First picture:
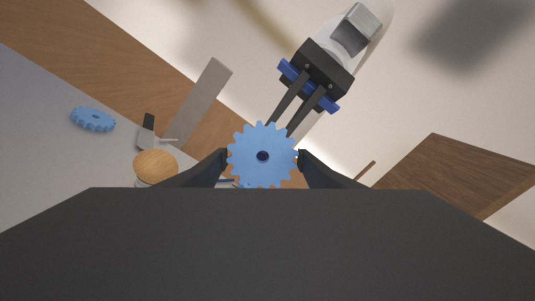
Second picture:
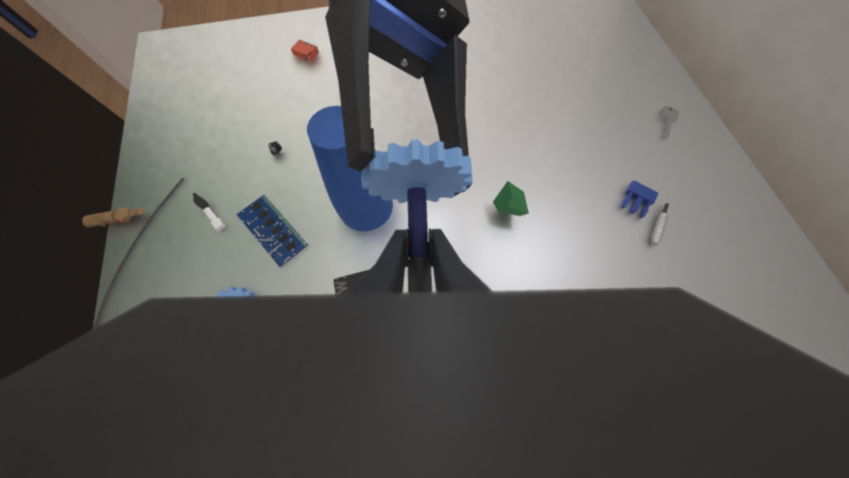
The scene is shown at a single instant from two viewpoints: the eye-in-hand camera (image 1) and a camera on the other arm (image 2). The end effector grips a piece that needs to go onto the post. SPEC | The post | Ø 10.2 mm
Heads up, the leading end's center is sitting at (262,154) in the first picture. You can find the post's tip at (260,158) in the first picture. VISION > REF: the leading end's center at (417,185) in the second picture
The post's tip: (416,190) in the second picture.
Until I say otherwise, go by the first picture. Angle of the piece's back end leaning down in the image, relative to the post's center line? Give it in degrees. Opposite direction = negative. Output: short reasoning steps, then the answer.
Leading end at (262,154)
10 mm back along its center line: (262,157)
If it were straight, that would be at (262,157)
The difference has a component of 0.0 px up in the image
At about 1.25 px/mm, that's 0.0 / 1.25 = 0.0 mm
Its back end leans asin(0.0 / 10) = 0° that way
Answer: 0
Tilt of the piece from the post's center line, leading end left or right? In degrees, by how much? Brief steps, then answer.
Leading end at (262,154)
10 mm back along its center line: (262,157)
If it were straight, that would be at (262,157)
The difference has a component of 0.0 px right
At about 1.28 px/mm, that's 0.0 / 1.28 = 0.0 mm
Its back end leans asin(0.0 / 10) = 0° that way
Answer: 0 degrees
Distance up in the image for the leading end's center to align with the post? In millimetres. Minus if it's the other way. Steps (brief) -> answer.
Leading end at (262,154), post at (260,158)
Gap along the axis ≈ 1.4 mm
Pushed straight on, it lands at (262,154)
Its miss has a component of 3.7 px up in the image
Scale that way ≈ 1.16 px/mm
Offset = 3.7 / 1.16 = 3.2 mm
Answer: -3.2
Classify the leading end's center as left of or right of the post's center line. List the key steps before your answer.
Leading end at (262,154), post at (260,158)
Gap along the axis ≈ 1.4 mm
Pushed straight on, it lands at (262,154)
Its miss has a component of 2.2 px right
Scale that way ≈ 1.18 px/mm
Offset = 2.2 / 1.18 = 1.9 mm
Answer: Right
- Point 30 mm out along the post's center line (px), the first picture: (259,167)
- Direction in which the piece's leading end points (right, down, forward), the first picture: [-0.02, -0.17, 0.99]
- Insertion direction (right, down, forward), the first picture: [-0.02, -0.17, 0.99]
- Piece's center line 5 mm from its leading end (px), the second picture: (417,176)
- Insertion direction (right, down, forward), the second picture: [0.04, 0.98, -0.21]
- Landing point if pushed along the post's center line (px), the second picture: (417,188)
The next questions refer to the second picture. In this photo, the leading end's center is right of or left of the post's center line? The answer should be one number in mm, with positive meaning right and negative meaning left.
0.5
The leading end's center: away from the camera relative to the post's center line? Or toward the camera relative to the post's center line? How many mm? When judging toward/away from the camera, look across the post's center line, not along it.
Toward, 3.7 mm
